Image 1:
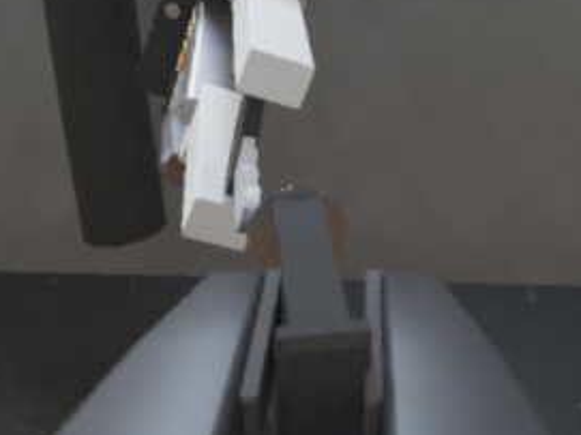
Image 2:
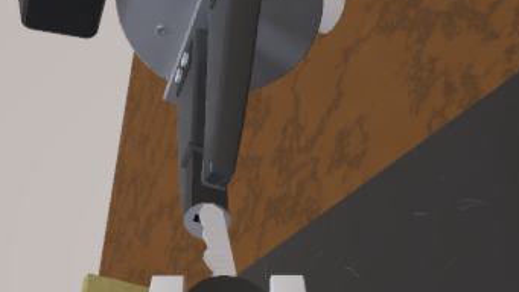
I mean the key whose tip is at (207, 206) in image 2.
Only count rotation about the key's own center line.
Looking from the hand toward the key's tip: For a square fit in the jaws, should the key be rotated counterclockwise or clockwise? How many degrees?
6.9° counterclockwise
